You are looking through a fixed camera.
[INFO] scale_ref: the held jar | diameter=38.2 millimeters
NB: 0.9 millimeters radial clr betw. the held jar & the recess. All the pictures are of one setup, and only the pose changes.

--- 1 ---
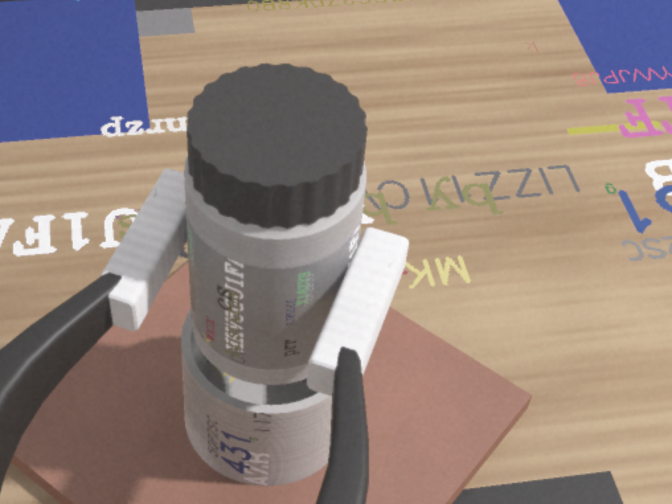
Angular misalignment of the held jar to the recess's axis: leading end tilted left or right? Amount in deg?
right, 1°
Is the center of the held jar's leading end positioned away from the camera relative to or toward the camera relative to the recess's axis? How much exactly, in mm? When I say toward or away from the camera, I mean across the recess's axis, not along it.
toward, 2 mm
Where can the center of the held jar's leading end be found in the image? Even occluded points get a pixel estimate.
(270, 324)
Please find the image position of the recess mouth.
(270, 338)
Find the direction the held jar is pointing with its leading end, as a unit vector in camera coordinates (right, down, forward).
[-0.02, 0.66, 0.75]

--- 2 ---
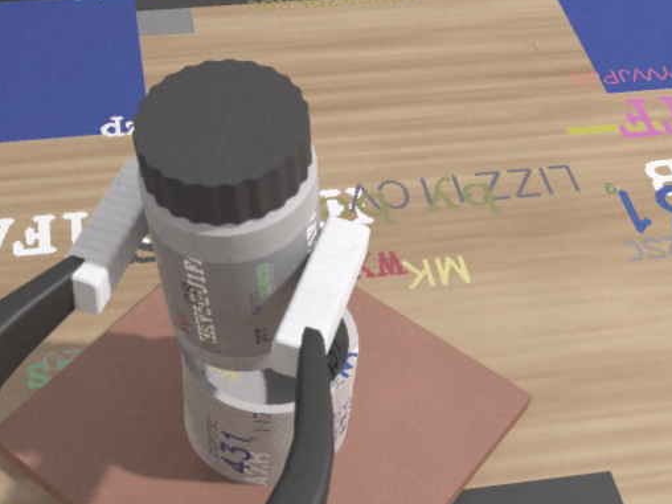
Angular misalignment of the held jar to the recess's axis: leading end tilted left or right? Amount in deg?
right, 5°
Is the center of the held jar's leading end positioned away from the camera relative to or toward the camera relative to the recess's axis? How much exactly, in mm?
away, 3 mm
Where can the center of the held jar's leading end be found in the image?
(247, 310)
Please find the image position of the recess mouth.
(270, 338)
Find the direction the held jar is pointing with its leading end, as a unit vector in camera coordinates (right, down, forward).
[0.06, 0.63, 0.78]

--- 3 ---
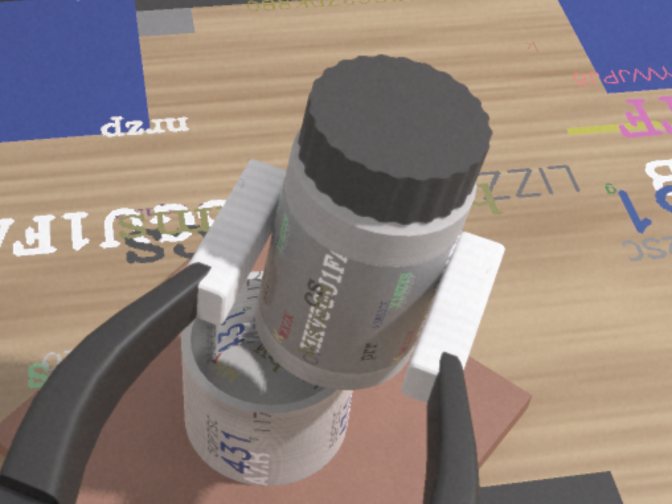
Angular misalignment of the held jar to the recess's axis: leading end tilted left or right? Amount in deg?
left, 7°
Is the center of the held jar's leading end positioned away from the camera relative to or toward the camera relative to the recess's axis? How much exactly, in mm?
toward, 8 mm
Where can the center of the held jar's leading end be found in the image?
(333, 328)
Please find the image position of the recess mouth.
(270, 338)
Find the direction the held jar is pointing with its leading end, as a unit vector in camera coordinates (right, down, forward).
[-0.16, 0.67, 0.72]

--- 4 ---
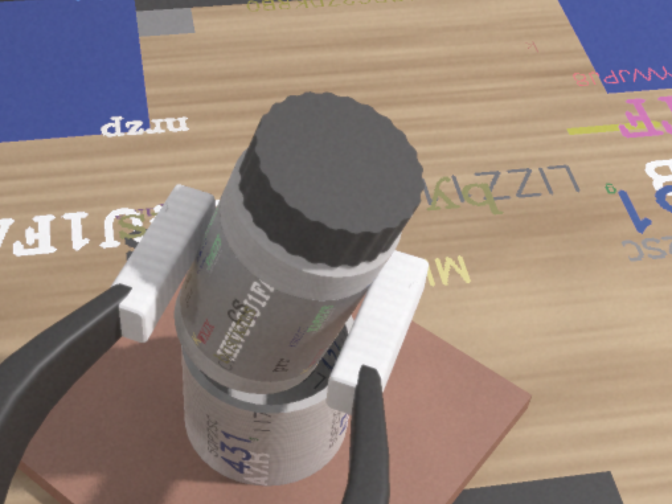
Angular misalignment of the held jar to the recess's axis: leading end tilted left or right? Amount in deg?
left, 16°
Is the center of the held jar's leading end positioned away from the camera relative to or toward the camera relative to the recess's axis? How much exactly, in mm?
toward, 2 mm
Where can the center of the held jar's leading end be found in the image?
(247, 328)
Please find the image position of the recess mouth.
(270, 338)
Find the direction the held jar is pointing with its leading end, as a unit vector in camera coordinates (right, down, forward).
[-0.30, 0.57, 0.77]

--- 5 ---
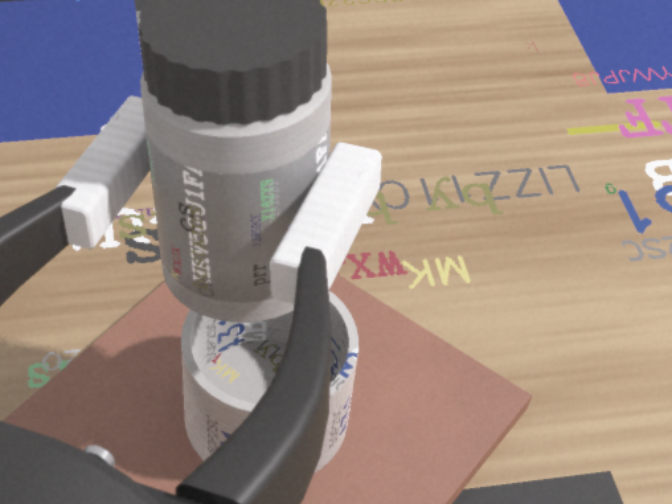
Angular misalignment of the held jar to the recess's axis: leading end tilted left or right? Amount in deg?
right, 3°
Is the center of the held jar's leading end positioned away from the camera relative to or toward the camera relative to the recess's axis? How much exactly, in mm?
toward, 1 mm
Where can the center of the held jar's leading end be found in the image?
(245, 267)
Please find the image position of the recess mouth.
(270, 338)
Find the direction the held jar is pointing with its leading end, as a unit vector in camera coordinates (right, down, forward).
[0.02, 0.73, 0.68]

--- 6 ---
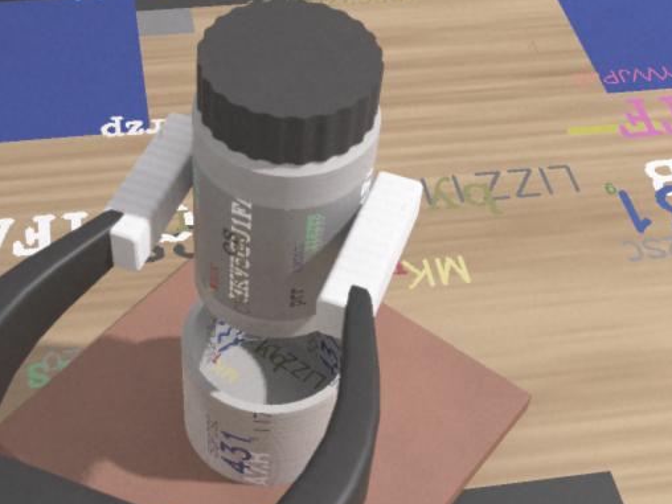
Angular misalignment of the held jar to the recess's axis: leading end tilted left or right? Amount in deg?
left, 1°
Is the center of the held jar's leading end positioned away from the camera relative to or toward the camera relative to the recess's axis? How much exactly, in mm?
0 mm
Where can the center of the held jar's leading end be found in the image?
(275, 278)
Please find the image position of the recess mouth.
(270, 338)
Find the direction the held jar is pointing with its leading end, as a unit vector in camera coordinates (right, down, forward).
[-0.04, 0.67, 0.74]

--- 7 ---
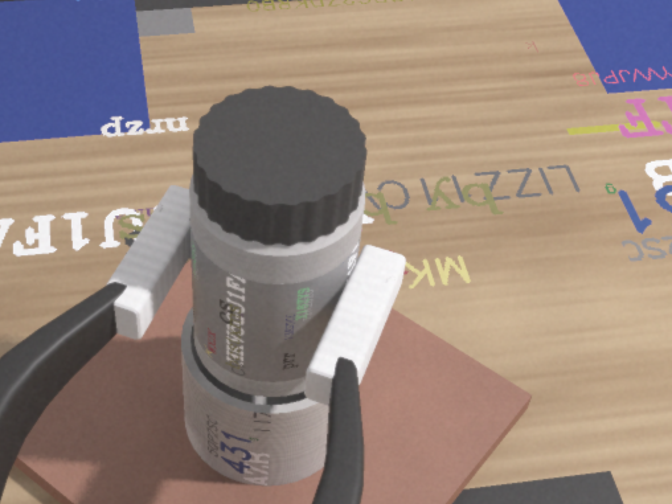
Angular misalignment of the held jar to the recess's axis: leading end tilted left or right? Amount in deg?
0°
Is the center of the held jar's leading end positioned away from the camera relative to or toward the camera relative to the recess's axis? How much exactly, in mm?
0 mm
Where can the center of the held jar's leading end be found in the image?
(270, 338)
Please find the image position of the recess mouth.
(270, 338)
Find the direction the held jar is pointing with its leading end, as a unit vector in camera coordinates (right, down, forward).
[-0.03, 0.67, 0.74]

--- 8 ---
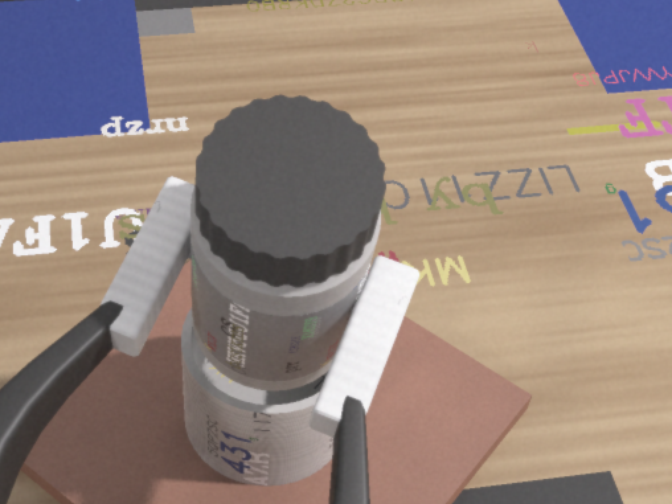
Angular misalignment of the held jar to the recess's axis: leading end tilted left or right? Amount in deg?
left, 2°
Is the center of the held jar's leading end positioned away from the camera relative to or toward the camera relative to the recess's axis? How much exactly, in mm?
toward, 4 mm
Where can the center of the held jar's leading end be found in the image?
(271, 319)
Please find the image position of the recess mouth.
(270, 338)
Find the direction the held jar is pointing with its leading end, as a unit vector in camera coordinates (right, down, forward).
[-0.06, 0.47, 0.88]
